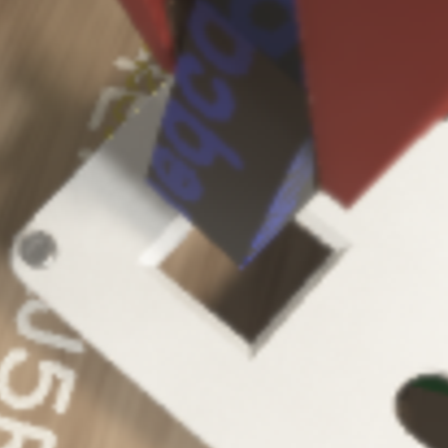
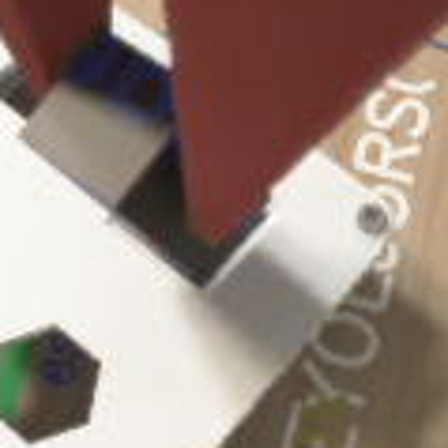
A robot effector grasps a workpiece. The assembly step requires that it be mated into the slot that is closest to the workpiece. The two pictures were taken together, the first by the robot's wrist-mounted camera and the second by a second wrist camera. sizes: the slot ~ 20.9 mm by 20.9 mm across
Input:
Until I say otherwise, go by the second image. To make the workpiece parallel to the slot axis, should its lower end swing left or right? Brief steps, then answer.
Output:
Lower end at [197, 211]
30 mm back along its center line: [140, 148]
If it were straight, that would be at [198, 124]
The difference has a component of 58.1 px left
At about 7.02 px/mm, that's 58.1 / 7.02 = 8.3 mm
Its upper end leans asin(8.3 / 30) = 16° that way, so its lower end points right
So: left
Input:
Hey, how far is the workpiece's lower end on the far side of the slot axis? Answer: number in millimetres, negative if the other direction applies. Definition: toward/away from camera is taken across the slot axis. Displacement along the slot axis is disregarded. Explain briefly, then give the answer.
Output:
The second image: lower end at [197, 211], slot at [194, 215]
The first image: lower end at [234, 186], slot at [243, 253]
Let g be the gap along the axis, d the offset away from the second image's camera, and s the offset to the right in the second image
s ≈ 0.5 mm
In the second image it looks 0.6 mm out along the axis: 0.41 g + 0.91 d = 0.6
In the first image it looks 10.0 mm out along the axis: 0.35 g - 0.91 d + 0.21 s = 10.0
Solving: g = 13.8 mm, d = -5.6 mm
So: -5.6
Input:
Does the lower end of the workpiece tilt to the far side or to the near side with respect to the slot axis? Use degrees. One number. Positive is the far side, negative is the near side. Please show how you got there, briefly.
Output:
Lower end at [197, 211]
30 mm back along its center line: [140, 148]
If it were straight, that would be at [198, 124]
The difference has a component of 19.6 px to the near side
At about 6.08 px/mm, that's 19.6 / 6.08 = 3.2 mm
Its upper end leans asin(3.2 / 30) = 6° that way, so its lower end points to the far side
So: 6
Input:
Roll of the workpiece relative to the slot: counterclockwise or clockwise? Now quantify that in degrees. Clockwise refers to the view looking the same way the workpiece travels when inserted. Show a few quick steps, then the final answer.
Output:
Across its lower end, its midline runs from [163, 255] to [231, 168]
Matched to the slot, that would run from [163, 255] to [231, 168]
So it's rolled about 0°
So: 0°
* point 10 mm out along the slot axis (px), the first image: [239, 230]
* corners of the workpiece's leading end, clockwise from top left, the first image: [144, 182], [230, 109], [322, 190], [240, 269]
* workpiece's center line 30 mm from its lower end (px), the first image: [285, 70]
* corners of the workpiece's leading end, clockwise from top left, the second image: [190, 140], [274, 197], [204, 287], [123, 225]
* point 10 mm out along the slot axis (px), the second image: [194, 192]
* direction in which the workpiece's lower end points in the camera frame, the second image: [0.18, 0.13, 0.98]
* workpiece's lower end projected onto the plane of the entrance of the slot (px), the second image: [197, 242]
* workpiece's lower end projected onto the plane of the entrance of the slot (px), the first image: [241, 221]
